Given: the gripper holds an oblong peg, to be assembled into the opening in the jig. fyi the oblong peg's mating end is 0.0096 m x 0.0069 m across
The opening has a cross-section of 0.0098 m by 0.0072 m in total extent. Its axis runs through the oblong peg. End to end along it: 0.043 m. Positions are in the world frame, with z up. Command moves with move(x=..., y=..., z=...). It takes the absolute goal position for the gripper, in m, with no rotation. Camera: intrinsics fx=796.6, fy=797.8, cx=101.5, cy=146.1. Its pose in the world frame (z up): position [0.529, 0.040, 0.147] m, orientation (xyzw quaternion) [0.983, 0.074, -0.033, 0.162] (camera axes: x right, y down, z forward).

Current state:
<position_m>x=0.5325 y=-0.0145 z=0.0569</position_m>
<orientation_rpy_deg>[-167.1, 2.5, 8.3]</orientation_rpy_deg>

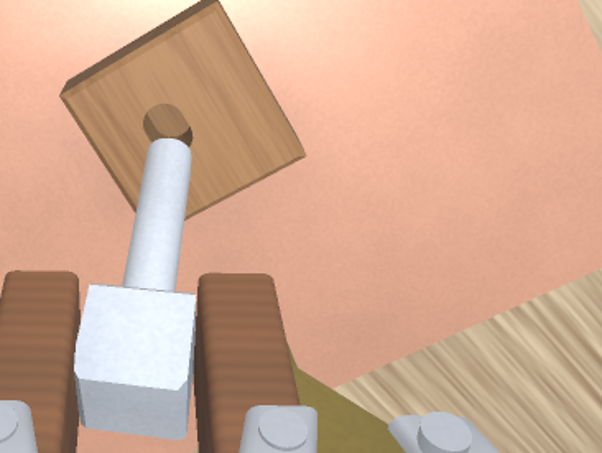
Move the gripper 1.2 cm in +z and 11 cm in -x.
move(x=0.4225, y=-0.0145, z=0.0689)

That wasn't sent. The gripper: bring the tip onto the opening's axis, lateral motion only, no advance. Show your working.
Now at x=0.5325 y=-0.0145 z=0.0569
Move by x=-0.0005 y=0.0012 z=0.0000
x: 0.5325 - 0.0005 = 0.5320
y: -0.0145 + 0.0012 = -0.0133
z: 0.0569 + 0.0000 = 0.0569
Answer: move(x=0.5320, y=-0.0133, z=0.0569)

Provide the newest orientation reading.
[-167.1, 2.5, 8.3]
